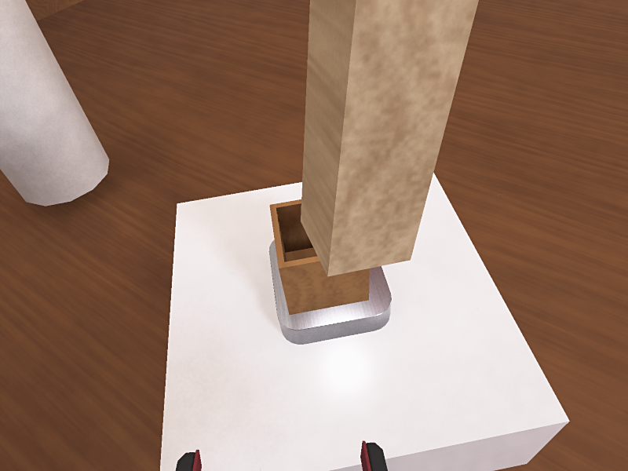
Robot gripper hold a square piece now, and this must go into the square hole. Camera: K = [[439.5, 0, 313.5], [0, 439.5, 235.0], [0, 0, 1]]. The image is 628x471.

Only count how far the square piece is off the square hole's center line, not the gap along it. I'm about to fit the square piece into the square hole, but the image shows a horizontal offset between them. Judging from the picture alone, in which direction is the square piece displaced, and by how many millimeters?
Right, 12.6 mm.
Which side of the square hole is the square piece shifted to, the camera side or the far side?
The camera side, 30.1 mm.
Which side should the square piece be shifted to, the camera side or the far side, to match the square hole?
The far side, 30.1 mm.
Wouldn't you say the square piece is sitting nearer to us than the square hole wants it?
Yes
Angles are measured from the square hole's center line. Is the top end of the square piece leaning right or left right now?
Right
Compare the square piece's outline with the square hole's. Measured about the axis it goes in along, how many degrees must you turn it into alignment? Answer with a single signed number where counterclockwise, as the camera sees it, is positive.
-8.9 degrees
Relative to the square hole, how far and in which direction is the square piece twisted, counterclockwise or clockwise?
It's twisted 8.9° counterclockwise.
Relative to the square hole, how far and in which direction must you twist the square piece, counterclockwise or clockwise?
Twist it 8.9° clockwise.
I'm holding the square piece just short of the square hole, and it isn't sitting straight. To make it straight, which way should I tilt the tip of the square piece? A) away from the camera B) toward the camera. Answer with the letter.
A
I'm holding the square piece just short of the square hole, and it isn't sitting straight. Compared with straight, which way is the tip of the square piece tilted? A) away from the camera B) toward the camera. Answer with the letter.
B
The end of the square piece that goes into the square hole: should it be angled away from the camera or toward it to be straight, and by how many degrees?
Away from the camera, 8.6°
